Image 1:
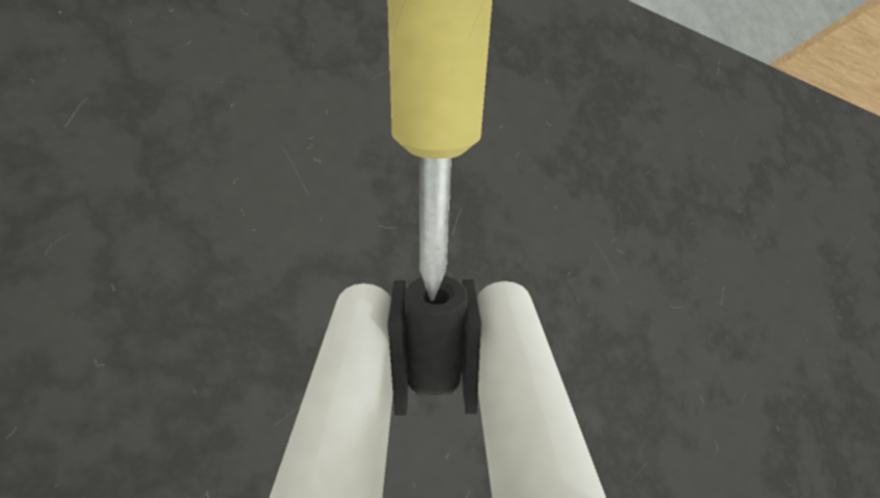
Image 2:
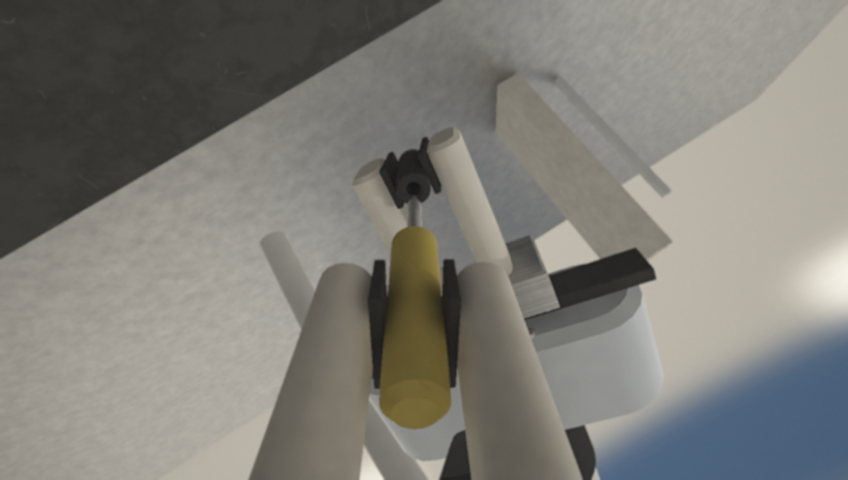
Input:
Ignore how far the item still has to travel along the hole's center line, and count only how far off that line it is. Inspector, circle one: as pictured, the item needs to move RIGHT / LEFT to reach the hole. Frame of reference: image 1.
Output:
Right

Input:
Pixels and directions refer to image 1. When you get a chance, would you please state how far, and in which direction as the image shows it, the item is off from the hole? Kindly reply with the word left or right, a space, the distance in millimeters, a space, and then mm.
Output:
left 1 mm

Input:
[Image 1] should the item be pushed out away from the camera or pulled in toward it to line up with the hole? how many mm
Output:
pushed out away from the camera, 2 mm

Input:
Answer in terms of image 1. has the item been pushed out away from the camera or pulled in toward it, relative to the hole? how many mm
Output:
pulled in toward the camera, 2 mm

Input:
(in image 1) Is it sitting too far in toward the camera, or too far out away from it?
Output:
Too far in toward the camera
